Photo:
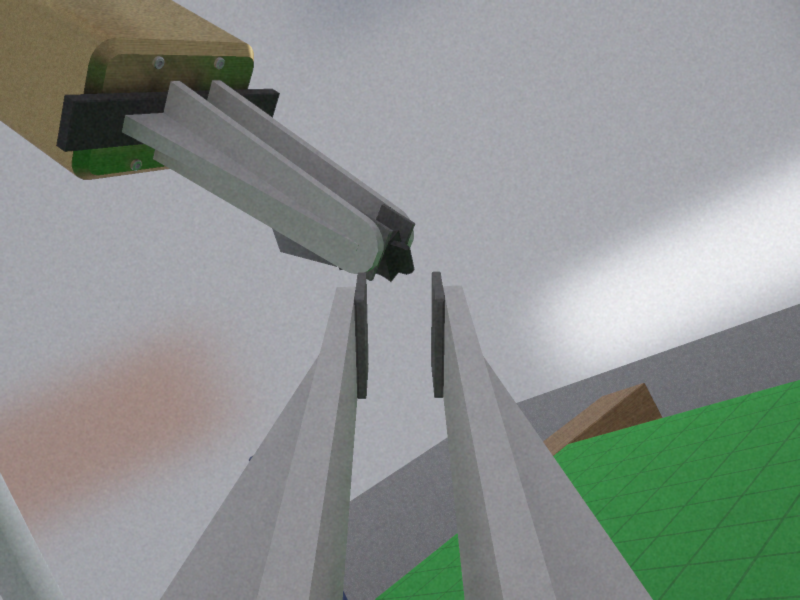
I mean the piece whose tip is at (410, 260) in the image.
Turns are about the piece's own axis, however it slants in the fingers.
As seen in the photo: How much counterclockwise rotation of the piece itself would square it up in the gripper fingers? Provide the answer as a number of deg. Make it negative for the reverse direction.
-27

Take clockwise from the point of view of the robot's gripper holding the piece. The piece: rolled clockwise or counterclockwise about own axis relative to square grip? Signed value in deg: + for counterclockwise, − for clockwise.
-27
